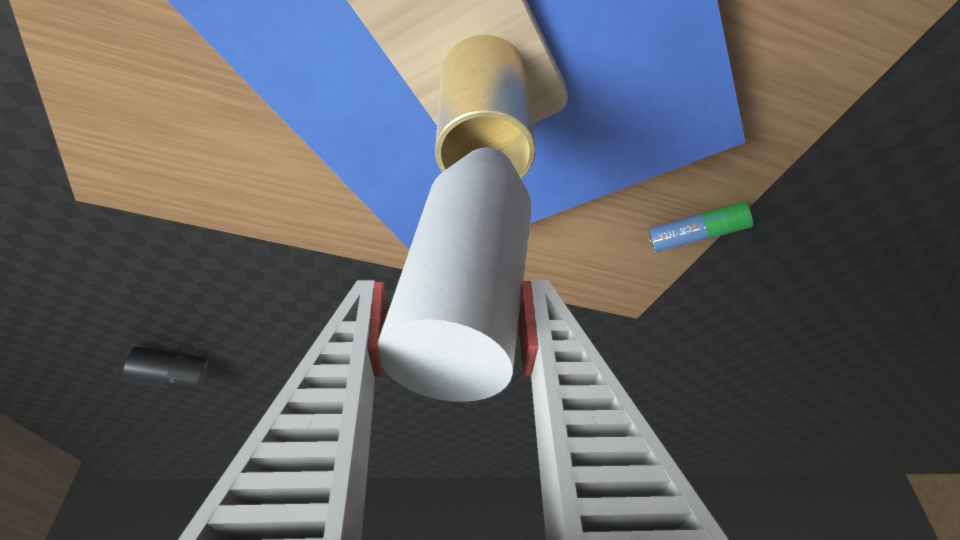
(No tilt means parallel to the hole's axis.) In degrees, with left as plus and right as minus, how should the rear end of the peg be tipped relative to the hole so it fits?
-8°

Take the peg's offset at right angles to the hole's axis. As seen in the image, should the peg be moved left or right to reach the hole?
Left

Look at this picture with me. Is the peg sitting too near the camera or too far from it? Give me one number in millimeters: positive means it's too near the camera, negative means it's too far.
+9 mm

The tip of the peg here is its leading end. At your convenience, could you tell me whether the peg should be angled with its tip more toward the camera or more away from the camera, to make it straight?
Toward

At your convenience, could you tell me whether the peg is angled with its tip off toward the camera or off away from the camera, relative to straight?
Away
